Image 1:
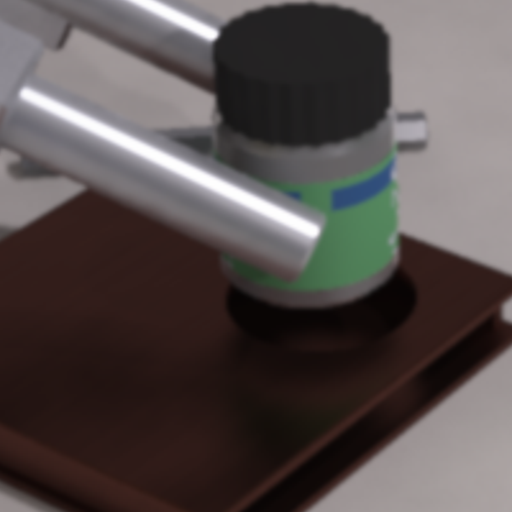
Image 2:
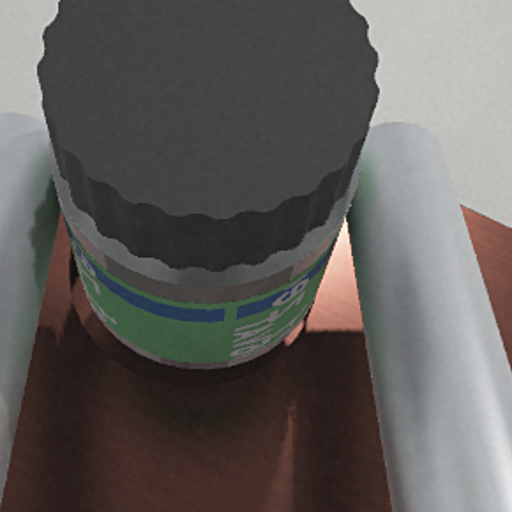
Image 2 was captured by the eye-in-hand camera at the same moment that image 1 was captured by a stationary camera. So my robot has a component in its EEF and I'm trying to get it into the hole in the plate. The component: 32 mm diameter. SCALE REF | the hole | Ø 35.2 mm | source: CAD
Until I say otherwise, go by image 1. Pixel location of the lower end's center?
(309, 264)
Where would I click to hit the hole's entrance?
(321, 296)
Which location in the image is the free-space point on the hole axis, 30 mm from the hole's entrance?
(316, 154)
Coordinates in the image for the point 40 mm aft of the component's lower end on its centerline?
(302, 69)
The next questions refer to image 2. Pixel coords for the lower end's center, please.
(201, 254)
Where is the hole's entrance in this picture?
(194, 262)
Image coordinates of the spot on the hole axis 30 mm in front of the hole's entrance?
(194, 164)
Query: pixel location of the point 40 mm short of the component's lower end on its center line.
(208, 95)
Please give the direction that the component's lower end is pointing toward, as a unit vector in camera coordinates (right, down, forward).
[-0.05, 0.44, 0.90]
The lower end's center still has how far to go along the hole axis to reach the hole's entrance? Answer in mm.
7.4 mm
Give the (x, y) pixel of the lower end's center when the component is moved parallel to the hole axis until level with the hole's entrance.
(201, 274)
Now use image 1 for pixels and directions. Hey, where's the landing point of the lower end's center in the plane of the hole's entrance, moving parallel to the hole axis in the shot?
(311, 299)
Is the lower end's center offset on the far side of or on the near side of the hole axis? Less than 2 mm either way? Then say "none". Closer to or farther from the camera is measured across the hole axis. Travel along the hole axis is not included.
none
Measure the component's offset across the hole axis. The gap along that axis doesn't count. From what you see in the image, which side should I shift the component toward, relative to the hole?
The right
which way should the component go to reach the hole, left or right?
right
